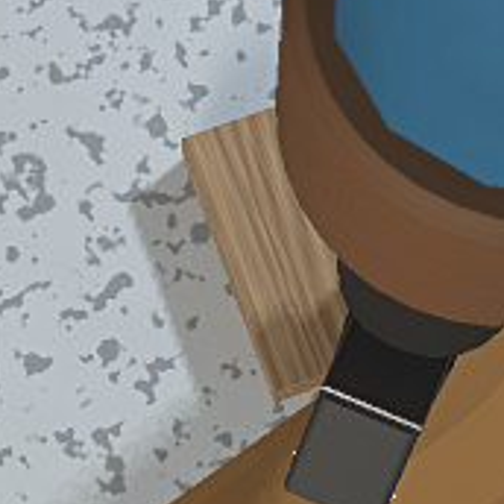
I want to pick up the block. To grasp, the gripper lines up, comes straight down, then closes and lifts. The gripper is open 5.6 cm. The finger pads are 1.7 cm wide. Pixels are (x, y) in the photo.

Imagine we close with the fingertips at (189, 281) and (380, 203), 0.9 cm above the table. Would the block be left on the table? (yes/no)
no
